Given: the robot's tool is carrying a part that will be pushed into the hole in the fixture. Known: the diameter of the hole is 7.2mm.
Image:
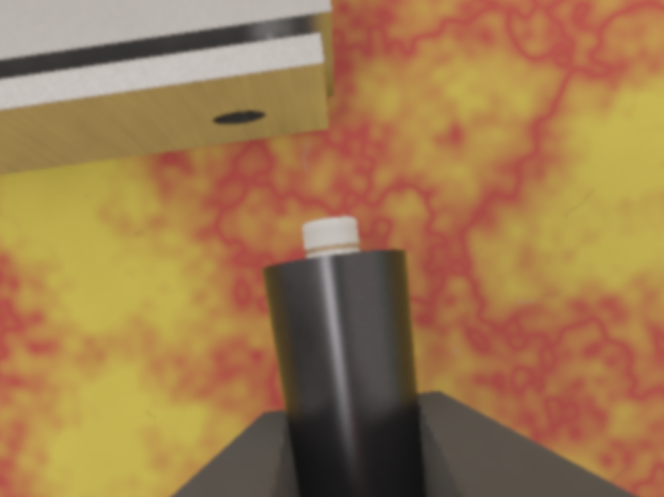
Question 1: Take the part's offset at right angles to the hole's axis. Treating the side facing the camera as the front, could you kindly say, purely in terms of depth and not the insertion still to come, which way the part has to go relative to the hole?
Toward the back
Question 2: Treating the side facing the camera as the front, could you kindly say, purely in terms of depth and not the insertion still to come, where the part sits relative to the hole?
In front of it
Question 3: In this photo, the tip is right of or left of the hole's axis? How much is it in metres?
0.010 m right
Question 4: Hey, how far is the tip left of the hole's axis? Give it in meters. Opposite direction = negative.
-0.010
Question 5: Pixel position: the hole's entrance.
(239, 117)
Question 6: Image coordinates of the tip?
(328, 222)
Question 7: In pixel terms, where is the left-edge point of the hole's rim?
(212, 121)
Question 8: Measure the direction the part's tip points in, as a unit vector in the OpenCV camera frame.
[-0.12, -0.99, -0.01]
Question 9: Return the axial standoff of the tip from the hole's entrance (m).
0.016
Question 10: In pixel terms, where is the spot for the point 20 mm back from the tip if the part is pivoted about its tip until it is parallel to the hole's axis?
(349, 375)
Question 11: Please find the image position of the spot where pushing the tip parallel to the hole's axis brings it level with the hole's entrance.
(312, 99)
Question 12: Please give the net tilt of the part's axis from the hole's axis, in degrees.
1
